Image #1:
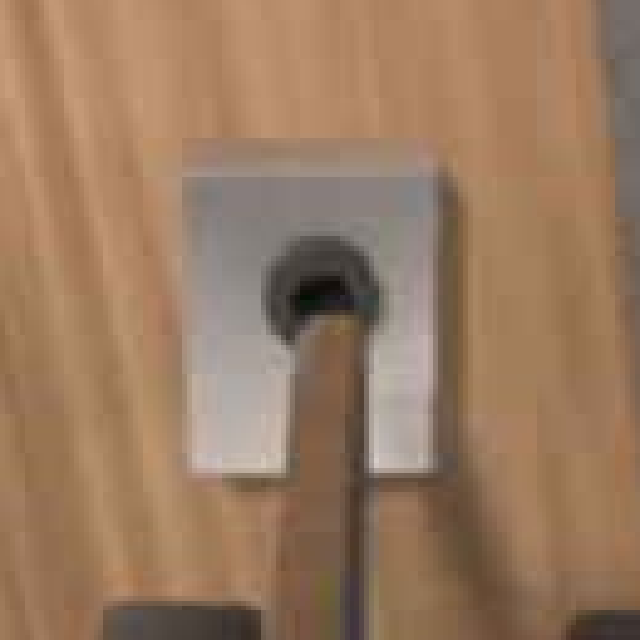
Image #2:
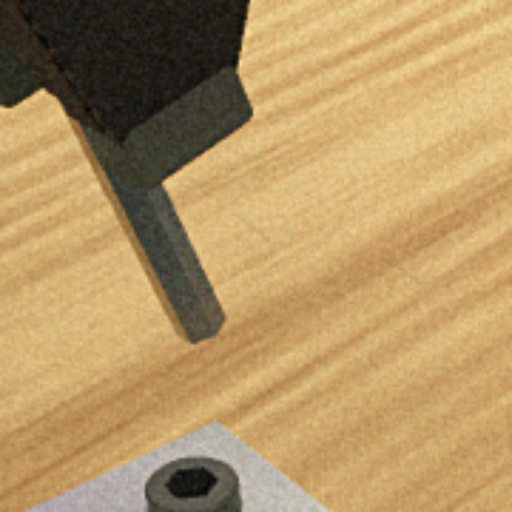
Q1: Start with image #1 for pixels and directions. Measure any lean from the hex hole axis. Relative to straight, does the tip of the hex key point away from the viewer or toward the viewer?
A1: toward

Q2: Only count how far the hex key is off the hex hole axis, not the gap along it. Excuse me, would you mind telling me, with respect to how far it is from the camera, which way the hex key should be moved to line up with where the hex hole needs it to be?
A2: Farther from the camera

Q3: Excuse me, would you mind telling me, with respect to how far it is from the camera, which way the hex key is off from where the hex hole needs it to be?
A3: Too near the camera

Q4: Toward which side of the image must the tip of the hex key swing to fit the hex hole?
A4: Left
